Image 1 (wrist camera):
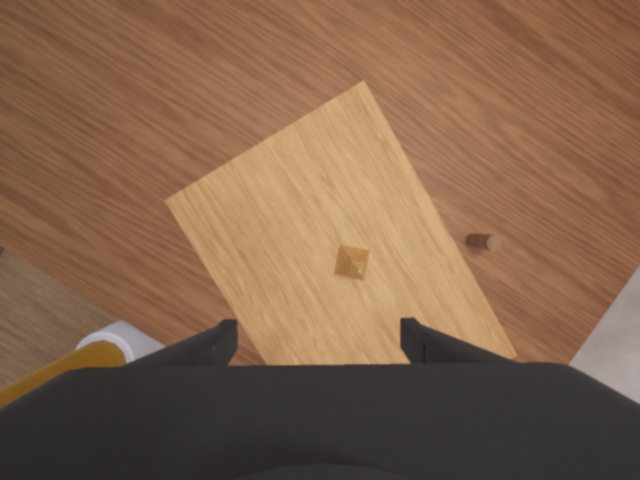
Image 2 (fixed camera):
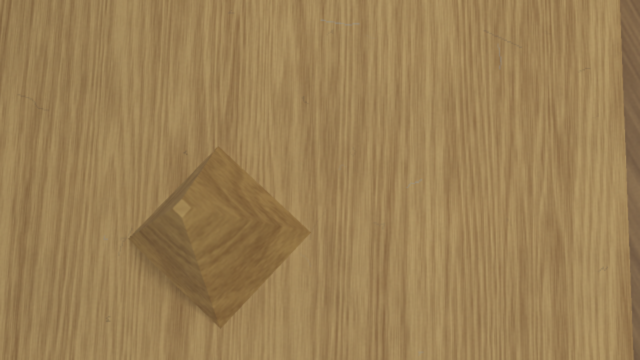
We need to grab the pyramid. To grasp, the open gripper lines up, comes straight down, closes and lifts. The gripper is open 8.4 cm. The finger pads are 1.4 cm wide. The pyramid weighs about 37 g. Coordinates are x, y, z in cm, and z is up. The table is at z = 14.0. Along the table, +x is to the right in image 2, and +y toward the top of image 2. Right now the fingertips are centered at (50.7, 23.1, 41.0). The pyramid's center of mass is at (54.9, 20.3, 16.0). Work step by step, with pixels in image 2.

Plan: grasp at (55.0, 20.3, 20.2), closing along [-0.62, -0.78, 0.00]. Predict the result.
Open fingertips: (96, 330) and (285, 103)
Their height above the table: 6.2 cm
Way in: clear.
The fingers overlap it by 1.3 cm from their tips.
Width at the pads: 1.1 cm
Once gripped, the pads press on it about 15° from head-on.
Weight: about 37 g
Center of mass: (211, 229), 0.0 cm horizontally from the middle of where it's gripped
The pads can hold that.
Answer: It's held firmly, and lifts cleanly.
